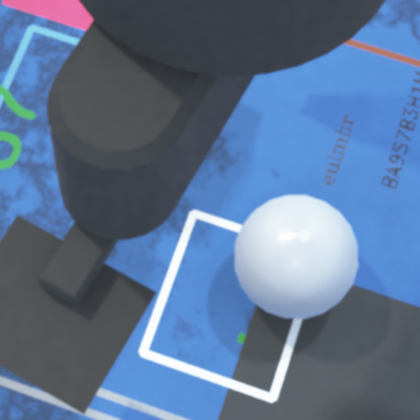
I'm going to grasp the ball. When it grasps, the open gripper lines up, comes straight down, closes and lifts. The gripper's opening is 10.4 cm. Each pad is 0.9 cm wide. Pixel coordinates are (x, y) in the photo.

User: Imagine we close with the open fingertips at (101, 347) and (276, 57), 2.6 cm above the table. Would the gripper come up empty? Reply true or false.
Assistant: true
